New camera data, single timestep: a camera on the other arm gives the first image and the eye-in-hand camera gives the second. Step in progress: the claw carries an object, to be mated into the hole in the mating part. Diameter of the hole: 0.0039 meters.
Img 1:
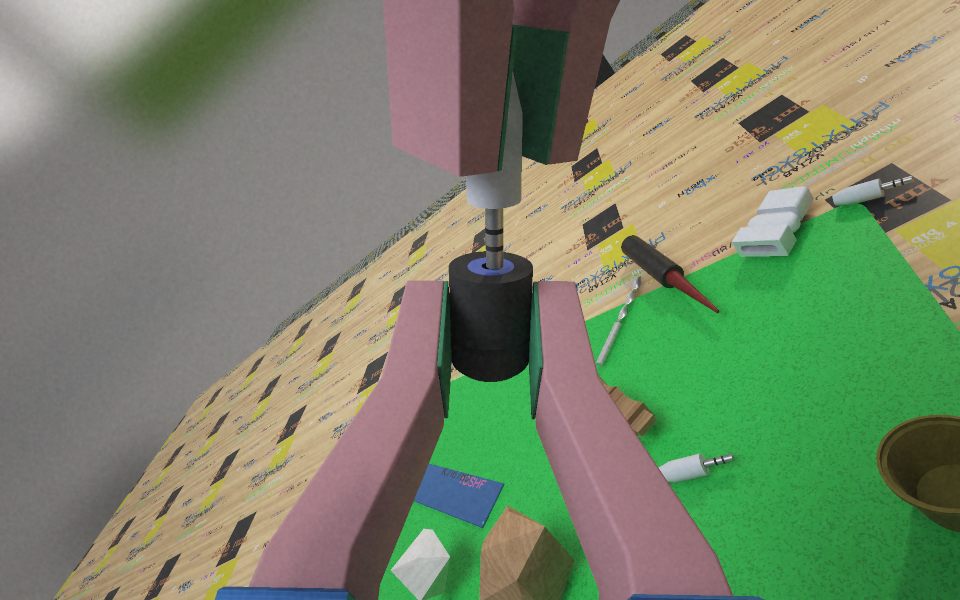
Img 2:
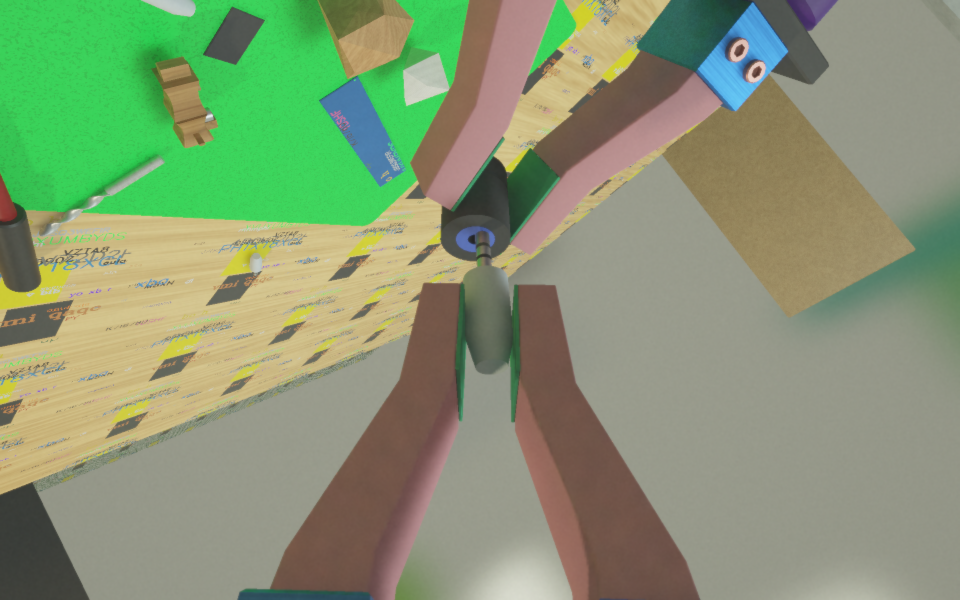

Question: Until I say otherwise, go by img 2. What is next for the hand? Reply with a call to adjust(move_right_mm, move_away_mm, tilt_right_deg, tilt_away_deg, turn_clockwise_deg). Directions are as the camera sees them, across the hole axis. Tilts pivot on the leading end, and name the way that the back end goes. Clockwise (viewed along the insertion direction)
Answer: adjust(-1.6, 3.2, -2, 1, 0)
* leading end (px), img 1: (494, 267)
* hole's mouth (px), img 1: (490, 266)
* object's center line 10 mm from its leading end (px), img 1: (494, 220)
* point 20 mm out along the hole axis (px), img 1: (491, 168)
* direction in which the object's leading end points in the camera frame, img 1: [0.02, 0.88, 0.48]
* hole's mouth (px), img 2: (475, 239)
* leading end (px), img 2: (482, 234)
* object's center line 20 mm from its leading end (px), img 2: (486, 301)
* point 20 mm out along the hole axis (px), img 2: (475, 306)
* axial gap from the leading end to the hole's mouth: 1 mm
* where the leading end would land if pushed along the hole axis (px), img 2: (481, 230)
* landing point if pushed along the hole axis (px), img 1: (494, 272)
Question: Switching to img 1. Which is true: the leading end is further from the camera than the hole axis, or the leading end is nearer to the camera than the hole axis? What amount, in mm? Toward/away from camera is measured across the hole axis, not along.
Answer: nearer, 3 mm
